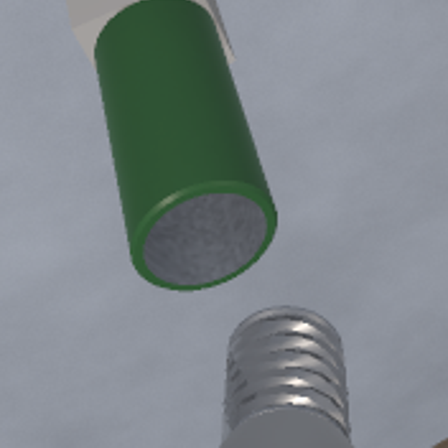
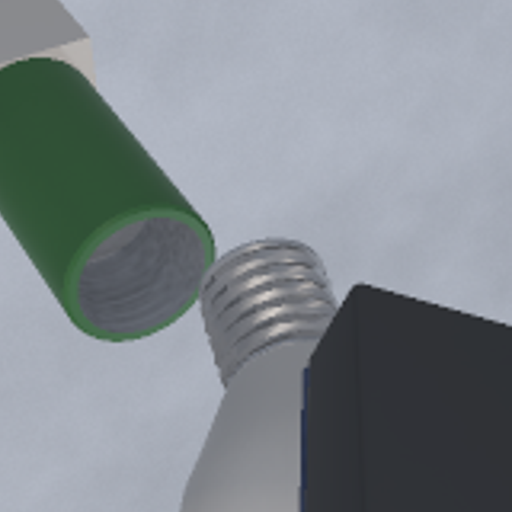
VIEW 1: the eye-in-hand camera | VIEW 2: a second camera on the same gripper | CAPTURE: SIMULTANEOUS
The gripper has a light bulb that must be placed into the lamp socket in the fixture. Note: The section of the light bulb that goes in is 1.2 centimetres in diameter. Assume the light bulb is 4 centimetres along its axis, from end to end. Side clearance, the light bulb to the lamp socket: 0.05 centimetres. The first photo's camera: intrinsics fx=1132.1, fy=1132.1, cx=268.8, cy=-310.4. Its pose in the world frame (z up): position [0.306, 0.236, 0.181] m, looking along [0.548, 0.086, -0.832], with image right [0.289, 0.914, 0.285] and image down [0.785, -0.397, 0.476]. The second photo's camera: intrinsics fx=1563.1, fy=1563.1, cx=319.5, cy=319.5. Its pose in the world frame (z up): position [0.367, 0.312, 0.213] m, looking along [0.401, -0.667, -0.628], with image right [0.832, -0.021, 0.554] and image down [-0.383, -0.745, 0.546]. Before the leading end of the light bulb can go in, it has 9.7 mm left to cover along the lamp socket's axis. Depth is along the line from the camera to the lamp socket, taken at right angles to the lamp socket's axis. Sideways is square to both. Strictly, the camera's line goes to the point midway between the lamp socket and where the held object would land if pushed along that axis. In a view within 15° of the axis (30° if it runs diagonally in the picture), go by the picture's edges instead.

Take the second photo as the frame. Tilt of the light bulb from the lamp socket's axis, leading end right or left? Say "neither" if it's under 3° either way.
right
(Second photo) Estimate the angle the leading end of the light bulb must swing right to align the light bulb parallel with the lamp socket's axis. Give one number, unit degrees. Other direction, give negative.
-17
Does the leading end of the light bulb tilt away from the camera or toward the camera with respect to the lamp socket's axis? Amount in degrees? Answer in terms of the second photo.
toward, 5°
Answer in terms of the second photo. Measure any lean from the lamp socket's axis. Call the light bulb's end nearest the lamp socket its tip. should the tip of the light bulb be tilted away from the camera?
yes
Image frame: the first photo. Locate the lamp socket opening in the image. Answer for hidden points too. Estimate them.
(205, 239)
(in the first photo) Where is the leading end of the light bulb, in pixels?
(285, 350)
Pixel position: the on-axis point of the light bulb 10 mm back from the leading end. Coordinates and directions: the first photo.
(286, 441)
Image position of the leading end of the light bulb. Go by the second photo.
(259, 278)
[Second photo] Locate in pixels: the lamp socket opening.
(142, 276)
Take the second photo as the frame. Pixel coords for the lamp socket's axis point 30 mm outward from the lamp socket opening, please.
(294, 481)
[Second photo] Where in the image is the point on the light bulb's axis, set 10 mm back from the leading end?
(287, 366)
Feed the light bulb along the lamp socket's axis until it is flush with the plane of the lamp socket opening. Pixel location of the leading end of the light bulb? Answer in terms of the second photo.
(211, 221)
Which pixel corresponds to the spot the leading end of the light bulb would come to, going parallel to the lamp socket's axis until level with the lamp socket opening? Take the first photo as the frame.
(260, 266)
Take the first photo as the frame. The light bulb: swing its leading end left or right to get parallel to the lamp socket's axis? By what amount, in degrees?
left, 13°
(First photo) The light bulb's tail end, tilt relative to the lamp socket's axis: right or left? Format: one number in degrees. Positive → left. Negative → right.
13
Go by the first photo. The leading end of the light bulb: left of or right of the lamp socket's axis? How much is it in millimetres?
right, 4.7 mm
